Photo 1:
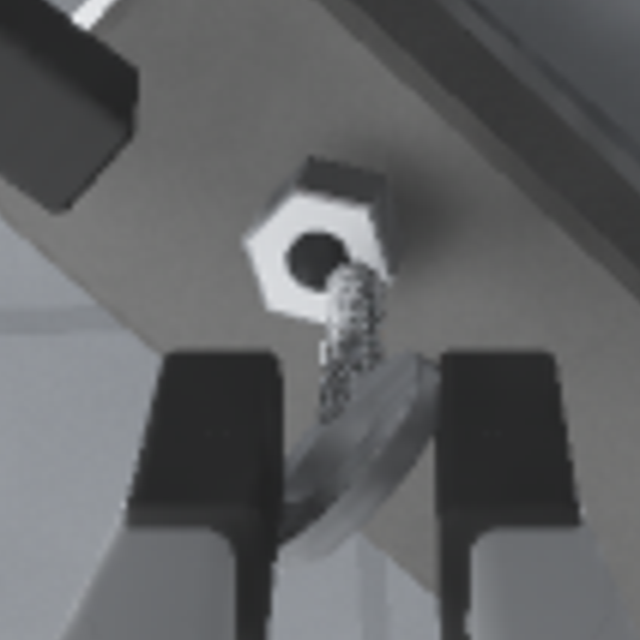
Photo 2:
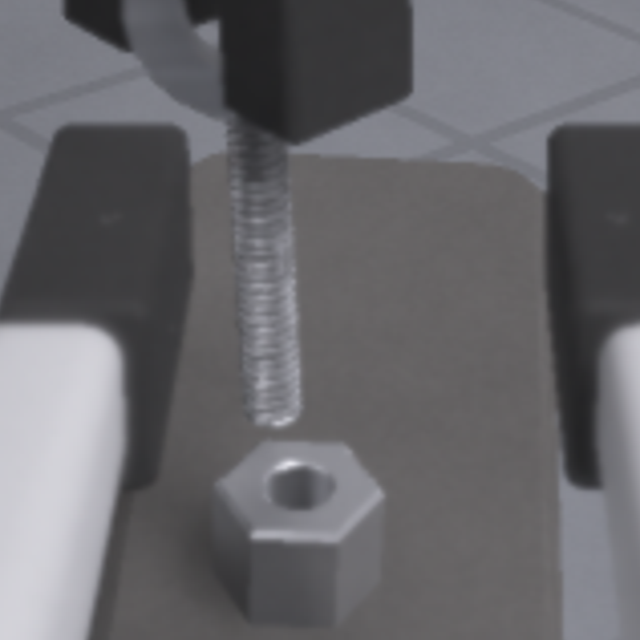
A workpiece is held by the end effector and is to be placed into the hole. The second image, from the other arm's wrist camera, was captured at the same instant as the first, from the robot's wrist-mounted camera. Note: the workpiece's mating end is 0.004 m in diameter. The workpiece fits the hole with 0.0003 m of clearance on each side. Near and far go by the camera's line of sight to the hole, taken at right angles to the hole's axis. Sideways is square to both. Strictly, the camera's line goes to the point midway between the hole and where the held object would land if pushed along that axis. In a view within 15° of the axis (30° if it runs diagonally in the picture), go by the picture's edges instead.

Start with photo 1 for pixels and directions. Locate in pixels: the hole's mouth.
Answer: [318, 261]
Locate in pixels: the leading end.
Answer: [356, 285]
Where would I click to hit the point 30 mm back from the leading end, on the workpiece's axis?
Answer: [347, 459]
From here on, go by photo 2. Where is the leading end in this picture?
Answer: [272, 412]
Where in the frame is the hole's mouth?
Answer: [299, 485]
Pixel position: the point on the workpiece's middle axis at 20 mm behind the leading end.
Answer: [257, 150]
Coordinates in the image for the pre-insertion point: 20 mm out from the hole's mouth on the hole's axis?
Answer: [306, 242]
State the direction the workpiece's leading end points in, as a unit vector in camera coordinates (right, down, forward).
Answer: [0.02, 0.87, 0.50]
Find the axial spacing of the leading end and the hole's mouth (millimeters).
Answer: 4.1 mm
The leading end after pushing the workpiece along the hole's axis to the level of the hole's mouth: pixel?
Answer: [271, 459]
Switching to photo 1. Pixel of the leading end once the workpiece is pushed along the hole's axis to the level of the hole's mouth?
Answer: [363, 266]
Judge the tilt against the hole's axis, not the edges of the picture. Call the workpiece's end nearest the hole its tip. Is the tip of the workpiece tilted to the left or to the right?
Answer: The tip is tilted to the left.
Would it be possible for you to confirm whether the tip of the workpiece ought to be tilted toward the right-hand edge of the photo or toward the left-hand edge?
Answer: It ought to be tilted toward the right-hand edge.
